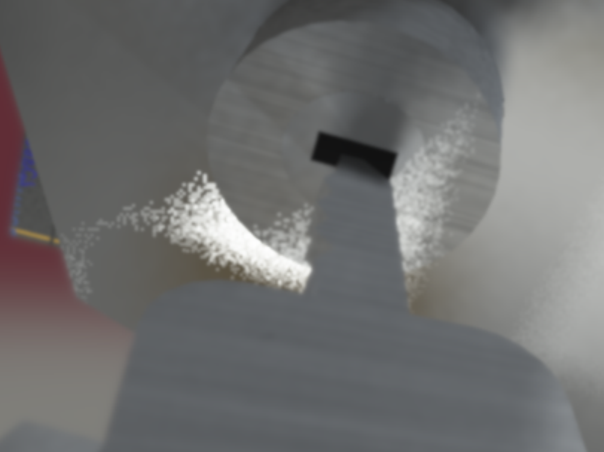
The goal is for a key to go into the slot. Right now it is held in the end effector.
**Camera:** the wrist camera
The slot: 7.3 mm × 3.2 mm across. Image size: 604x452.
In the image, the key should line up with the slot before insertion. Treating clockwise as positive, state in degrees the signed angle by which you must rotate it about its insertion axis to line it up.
-3°
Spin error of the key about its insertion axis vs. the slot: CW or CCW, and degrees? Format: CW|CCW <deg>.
CW 3
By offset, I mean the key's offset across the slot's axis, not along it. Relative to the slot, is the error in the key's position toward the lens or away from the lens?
Away from the lens
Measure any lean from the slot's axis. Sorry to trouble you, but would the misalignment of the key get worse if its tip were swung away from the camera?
Yes
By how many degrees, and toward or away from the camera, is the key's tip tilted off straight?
5 degrees, away from the camera.
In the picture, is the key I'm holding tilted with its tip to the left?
Yes
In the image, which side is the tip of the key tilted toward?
Left
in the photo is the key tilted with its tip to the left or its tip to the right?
left
